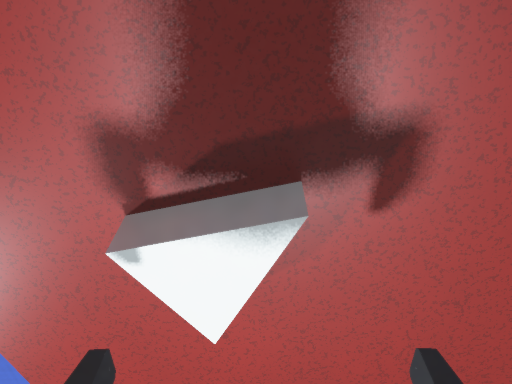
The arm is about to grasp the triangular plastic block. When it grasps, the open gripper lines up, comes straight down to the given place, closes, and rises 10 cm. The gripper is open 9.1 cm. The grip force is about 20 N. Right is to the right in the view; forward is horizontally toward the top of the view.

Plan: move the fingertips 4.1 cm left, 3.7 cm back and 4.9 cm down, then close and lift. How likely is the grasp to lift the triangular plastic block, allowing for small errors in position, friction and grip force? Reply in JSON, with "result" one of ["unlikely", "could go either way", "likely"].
{"result": "could go either way"}
